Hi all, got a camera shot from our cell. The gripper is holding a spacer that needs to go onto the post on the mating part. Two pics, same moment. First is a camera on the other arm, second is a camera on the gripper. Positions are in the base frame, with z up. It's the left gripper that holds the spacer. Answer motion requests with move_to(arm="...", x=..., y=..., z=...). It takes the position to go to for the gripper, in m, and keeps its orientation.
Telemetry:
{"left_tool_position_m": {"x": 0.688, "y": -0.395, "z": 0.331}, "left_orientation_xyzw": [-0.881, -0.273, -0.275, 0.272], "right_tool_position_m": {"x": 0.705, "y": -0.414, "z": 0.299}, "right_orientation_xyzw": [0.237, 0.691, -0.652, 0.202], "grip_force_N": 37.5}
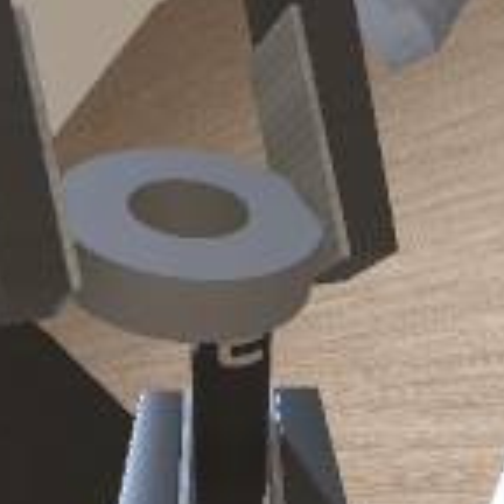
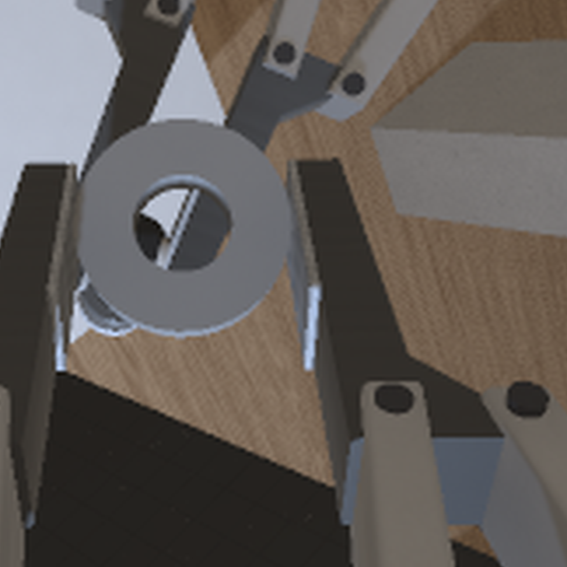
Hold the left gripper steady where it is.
move_to(arm="left", x=0.688, y=-0.395, z=0.331)

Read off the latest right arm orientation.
[0.237, 0.691, -0.652, 0.202]
